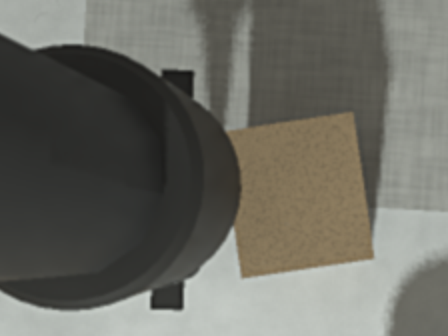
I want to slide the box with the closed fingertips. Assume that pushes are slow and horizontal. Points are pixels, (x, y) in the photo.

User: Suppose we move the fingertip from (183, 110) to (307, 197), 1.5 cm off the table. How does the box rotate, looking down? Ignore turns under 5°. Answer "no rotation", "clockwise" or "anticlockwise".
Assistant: clockwise
